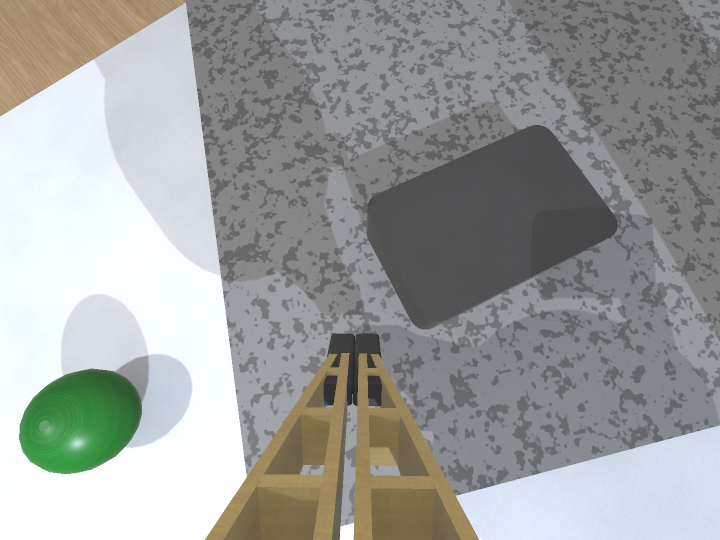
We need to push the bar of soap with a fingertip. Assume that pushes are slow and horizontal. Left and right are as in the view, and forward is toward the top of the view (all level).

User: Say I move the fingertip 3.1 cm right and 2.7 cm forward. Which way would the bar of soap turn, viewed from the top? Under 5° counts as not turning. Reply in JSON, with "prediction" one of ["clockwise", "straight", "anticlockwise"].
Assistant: {"prediction": "straight"}
